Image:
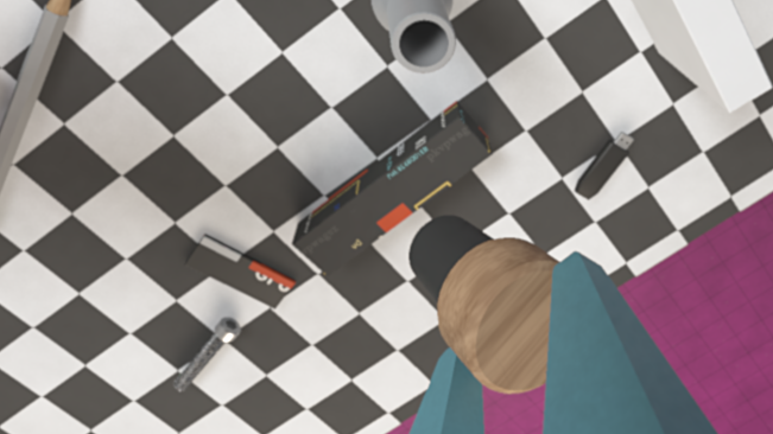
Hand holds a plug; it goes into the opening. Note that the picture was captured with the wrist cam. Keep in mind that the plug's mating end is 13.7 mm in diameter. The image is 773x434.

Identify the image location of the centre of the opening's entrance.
[423, 43]
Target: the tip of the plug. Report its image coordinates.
[443, 250]
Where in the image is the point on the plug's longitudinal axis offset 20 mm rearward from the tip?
[498, 299]
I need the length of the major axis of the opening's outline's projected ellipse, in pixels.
50
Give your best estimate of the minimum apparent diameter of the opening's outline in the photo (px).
47
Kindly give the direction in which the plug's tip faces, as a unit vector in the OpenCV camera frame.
[-0.46, -0.24, 0.86]
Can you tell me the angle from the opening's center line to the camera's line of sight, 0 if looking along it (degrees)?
20.8
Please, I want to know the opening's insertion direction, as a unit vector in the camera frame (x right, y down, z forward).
[-0.17, -0.49, 0.85]
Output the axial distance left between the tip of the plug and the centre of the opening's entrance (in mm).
90.1
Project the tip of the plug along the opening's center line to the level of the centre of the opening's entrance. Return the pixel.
[408, 56]
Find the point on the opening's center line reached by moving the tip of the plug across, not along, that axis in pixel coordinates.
[470, 231]
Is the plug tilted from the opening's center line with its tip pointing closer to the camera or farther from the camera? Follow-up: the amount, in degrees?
10.8 deg farther
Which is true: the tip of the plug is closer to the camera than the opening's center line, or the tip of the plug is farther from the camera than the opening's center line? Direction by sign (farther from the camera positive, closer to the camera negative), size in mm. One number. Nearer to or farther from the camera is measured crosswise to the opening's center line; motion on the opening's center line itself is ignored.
2.7
